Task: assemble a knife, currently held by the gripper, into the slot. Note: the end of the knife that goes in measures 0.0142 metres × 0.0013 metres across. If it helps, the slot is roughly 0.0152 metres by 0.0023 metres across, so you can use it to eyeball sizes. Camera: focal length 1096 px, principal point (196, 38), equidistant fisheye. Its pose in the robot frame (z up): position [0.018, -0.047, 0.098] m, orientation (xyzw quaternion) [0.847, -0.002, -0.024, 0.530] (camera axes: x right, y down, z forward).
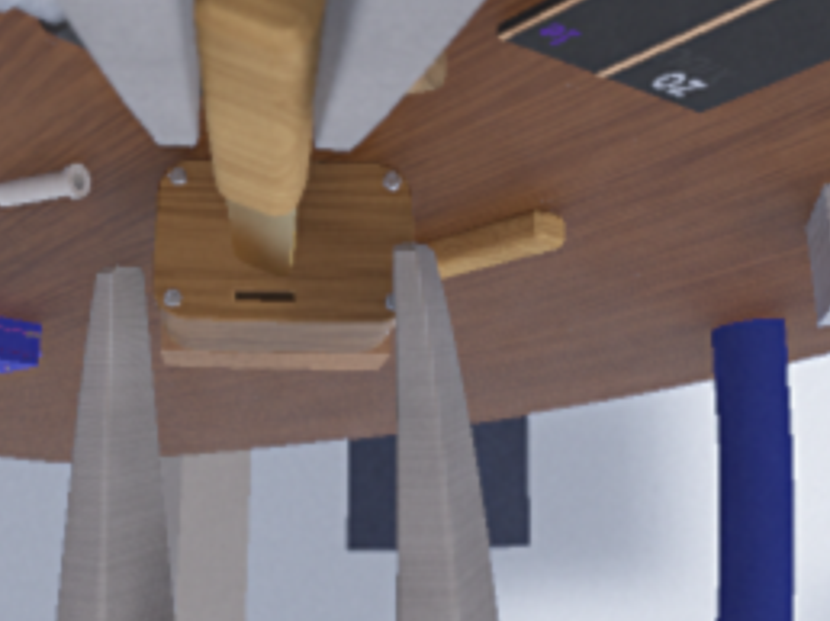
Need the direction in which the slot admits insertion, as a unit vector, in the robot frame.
[0.00, -1.00, 0.00]
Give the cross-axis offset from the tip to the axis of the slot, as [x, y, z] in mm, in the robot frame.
[1.2, 0.0, 3.4]
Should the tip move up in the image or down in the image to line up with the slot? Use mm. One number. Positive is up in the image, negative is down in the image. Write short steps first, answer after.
Tip at (262, 268), slot at (265, 295)
Gap along the axis ≈ 14.4 mm
Pushed straight in, it lands at (260, 282)
Its miss has a component of 13.1 px up in the image
Scale that way ≈ 3.81 px/mm
Offset = 13.1 / 3.81 = 3.4 mm
Final answer: -3.4
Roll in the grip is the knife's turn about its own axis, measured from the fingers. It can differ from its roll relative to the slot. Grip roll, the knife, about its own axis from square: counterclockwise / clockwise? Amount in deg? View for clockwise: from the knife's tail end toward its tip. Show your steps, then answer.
Across its tip, its midline runs from (242, 261) to (282, 276)
Square in the fingers, that would run from (241, 268) to (283, 269)
So it's rolled about 21° clockwise
Final answer: 21° clockwise
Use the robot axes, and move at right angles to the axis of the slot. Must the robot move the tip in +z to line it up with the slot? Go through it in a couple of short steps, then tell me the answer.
Move right ≈ 1.0 mm, along [1.00, 0.00, -0.04]
Move down in the image ≈ 3.4 mm, along [0.04, 0.00, 1.00]
z: 1.0 × -0.04 + 3.4 × 1.0 = 3.4 mm
Final answer: yes
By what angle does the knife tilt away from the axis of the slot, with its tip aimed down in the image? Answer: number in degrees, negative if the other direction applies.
-1
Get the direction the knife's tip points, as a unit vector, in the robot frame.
[0.03, -1.00, -0.02]
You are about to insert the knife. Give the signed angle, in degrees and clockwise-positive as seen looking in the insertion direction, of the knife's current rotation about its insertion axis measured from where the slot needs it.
+21°
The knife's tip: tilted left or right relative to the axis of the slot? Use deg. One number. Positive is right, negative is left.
2
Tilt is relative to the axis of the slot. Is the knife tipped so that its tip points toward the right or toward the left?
Its tip points toward the right.
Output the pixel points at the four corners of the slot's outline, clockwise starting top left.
(235, 290), (295, 291), (295, 300), (235, 298)
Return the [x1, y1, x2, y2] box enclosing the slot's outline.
[235, 290, 295, 300]
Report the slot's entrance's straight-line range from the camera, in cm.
28.0 cm
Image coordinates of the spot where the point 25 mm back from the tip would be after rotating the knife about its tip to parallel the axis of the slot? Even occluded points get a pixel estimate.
(265, 241)
